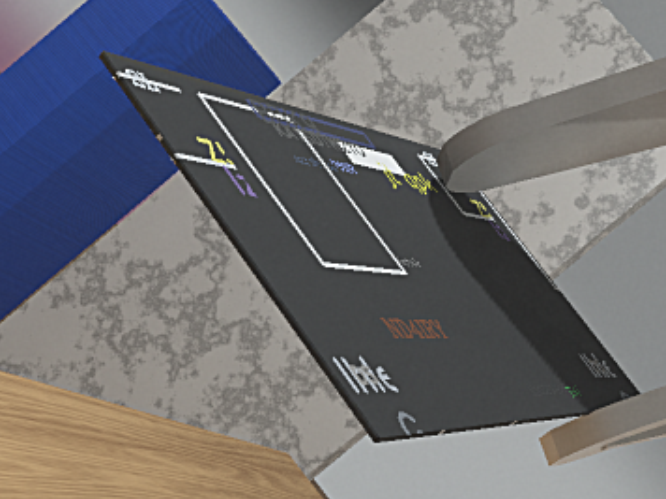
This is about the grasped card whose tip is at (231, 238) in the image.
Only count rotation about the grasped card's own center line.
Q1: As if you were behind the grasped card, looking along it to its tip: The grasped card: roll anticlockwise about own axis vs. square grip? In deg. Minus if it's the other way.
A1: -18
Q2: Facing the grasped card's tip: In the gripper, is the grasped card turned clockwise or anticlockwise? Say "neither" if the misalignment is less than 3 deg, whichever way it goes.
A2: Anticlockwise
